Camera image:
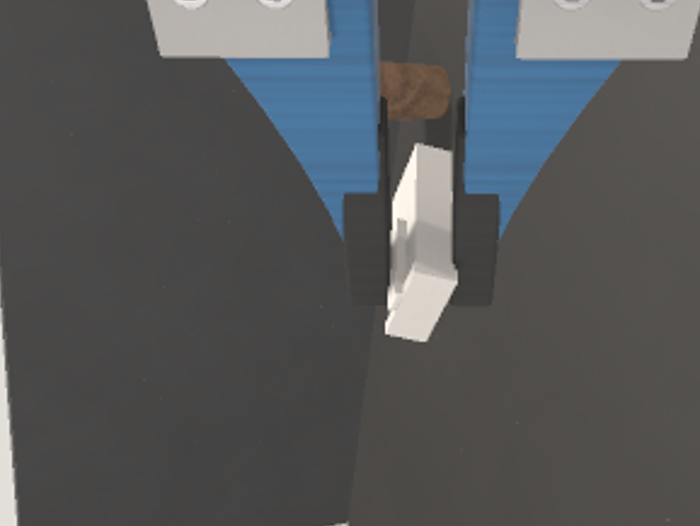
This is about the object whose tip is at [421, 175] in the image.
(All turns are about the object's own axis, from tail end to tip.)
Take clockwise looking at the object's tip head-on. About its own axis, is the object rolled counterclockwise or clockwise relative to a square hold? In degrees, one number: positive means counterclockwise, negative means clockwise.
18
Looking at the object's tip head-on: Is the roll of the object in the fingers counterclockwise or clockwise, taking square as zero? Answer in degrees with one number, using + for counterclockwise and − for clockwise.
18
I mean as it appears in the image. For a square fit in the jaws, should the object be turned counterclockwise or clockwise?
Counterclockwise
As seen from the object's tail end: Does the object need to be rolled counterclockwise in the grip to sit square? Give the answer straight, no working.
Yes
